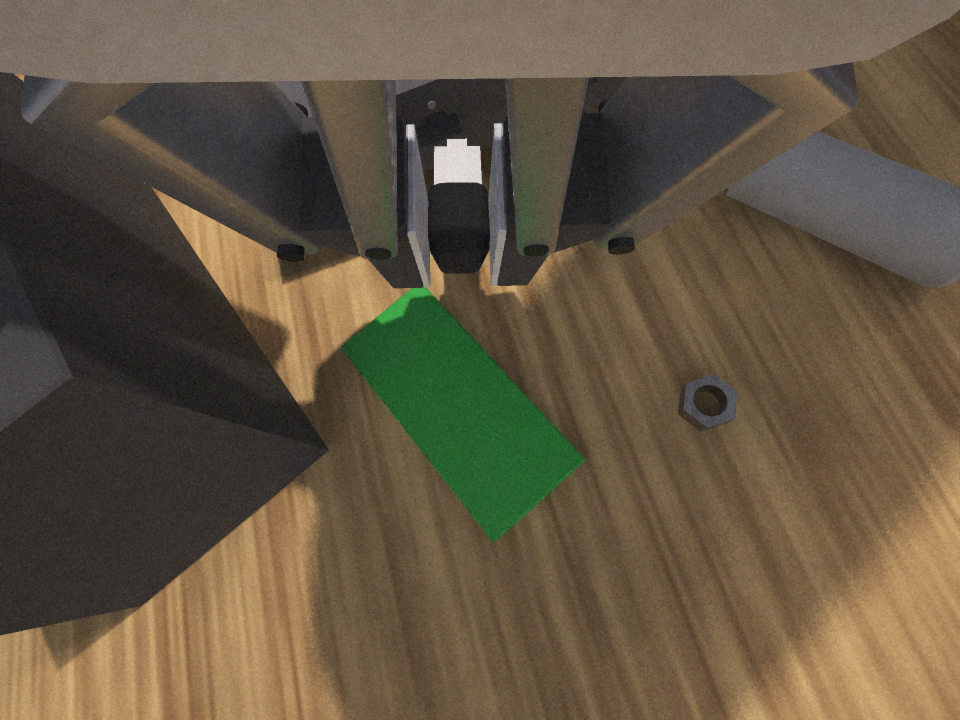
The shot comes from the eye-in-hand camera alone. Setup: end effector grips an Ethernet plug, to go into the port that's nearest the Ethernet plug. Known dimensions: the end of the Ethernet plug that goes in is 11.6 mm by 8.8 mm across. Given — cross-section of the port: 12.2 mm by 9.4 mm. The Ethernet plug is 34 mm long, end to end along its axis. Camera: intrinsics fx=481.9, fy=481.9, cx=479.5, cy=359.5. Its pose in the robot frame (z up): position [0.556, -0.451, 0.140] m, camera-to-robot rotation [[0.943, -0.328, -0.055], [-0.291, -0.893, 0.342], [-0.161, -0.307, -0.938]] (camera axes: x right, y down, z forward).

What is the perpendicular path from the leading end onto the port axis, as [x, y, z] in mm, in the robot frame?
[-2.1, 0.0, -1.1]
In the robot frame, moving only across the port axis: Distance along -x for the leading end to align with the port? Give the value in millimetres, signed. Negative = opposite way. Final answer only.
2.1
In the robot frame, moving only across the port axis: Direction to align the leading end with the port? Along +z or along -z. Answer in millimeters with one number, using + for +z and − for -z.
-1.1
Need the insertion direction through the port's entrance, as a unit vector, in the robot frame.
[0.00, 1.00, 0.00]
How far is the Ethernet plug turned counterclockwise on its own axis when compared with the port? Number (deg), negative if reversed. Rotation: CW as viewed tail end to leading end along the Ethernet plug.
-11
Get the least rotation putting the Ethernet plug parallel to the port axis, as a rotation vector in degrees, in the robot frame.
[7, 0, 14]
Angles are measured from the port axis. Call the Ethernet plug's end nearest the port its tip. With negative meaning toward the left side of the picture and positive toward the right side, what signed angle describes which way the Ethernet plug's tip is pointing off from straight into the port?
+14°
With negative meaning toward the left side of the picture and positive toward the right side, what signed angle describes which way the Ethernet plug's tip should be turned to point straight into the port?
-14°
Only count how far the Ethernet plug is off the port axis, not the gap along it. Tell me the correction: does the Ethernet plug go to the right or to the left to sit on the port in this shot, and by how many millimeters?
To the left, 2.1 millimeters
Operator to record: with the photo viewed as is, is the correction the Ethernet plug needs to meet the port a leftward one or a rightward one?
Leftward
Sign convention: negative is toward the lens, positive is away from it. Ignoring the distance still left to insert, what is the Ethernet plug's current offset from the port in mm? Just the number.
-1.0
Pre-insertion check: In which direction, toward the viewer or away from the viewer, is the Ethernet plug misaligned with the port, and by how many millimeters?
Toward the viewer, 1.0 mm
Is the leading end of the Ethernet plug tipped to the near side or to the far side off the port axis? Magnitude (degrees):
Far side, 8°
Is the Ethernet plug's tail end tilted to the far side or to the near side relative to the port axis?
Near side
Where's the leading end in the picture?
[457, 156]
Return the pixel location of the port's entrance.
[439, 130]
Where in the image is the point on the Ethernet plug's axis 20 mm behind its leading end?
[458, 215]
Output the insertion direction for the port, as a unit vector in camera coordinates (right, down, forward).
[-0.29, -0.89, 0.34]
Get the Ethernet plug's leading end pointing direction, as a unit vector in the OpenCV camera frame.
[-0.03, -0.90, 0.43]
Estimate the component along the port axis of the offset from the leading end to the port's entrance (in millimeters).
11.4 mm
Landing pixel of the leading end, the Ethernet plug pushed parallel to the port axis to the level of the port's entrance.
[445, 124]
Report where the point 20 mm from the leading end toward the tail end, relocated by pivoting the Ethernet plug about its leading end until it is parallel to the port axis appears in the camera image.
[479, 216]
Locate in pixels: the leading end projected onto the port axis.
[451, 161]
